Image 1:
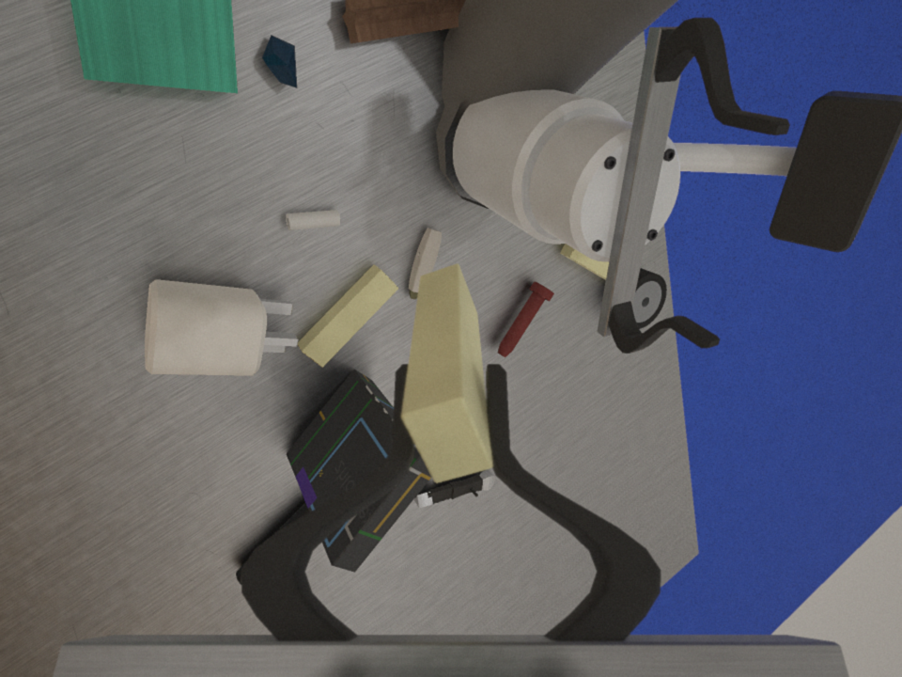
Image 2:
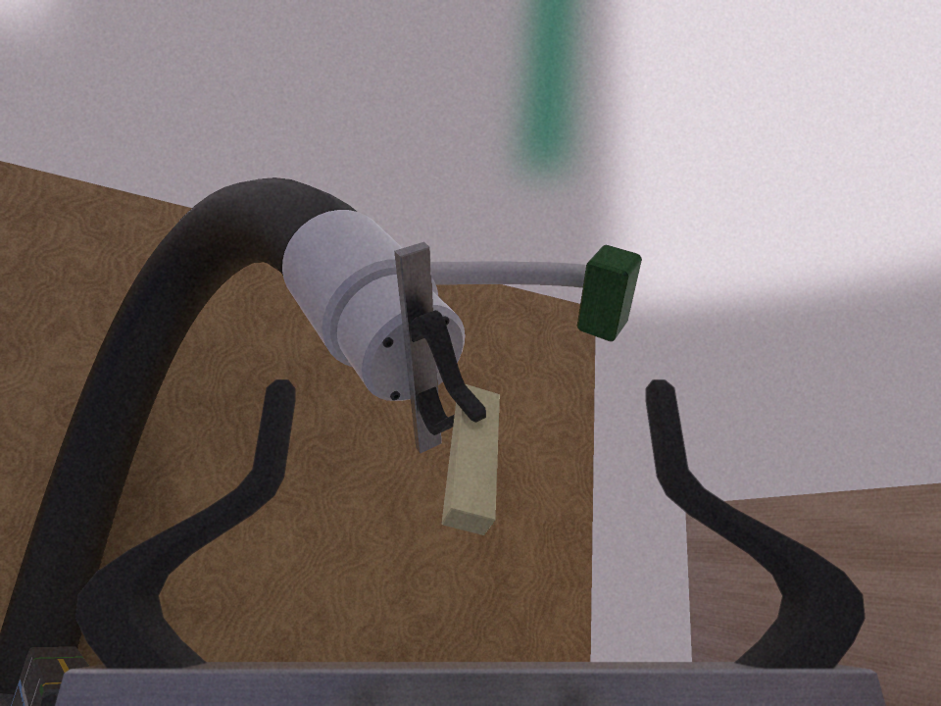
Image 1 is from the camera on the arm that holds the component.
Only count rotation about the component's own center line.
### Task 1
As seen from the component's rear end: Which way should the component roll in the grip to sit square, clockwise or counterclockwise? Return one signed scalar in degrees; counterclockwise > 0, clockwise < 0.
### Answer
-20
